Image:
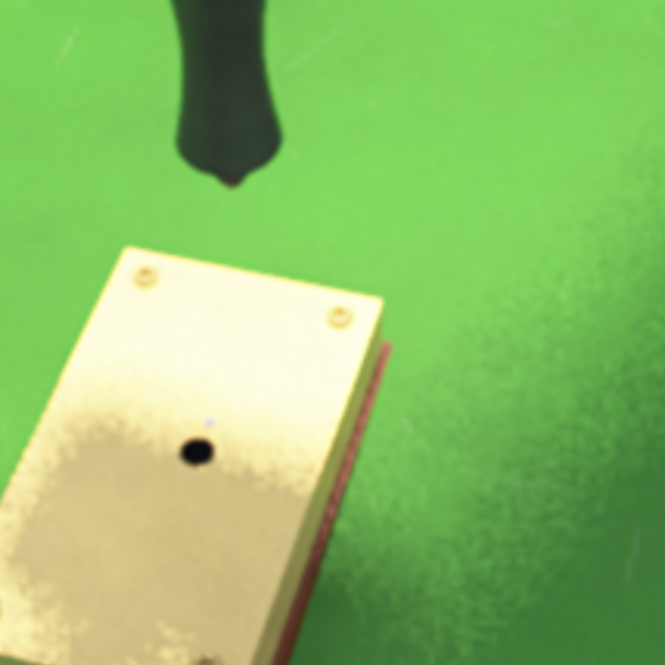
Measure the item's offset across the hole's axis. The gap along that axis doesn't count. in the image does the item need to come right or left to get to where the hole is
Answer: left
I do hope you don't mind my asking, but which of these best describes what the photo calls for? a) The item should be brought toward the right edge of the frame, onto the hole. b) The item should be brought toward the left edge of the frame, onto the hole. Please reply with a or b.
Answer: b
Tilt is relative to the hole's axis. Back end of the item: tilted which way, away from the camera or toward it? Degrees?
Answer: Toward the camera, 3°
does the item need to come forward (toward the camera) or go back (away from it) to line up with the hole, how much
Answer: back, 5.6 mm
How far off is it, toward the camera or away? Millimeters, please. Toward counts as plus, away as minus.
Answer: +5.6 mm
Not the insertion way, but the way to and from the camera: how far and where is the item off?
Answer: 5.6 mm too close to the camera
